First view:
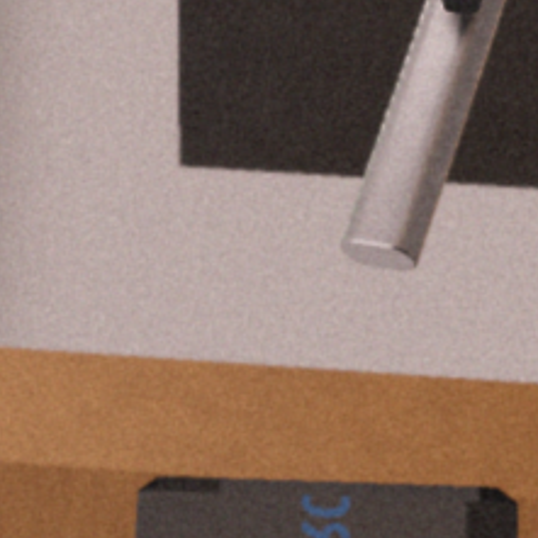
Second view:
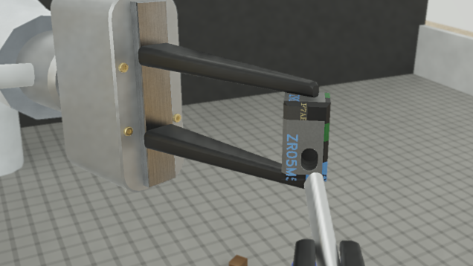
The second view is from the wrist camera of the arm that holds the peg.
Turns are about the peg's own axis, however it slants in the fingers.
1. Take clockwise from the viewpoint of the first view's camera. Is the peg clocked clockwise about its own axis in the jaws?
no
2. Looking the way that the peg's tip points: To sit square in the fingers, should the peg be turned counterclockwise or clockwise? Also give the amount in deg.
counterclockwise, 24°
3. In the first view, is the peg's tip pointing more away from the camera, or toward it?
toward
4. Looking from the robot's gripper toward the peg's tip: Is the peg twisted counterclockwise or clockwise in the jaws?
clockwise
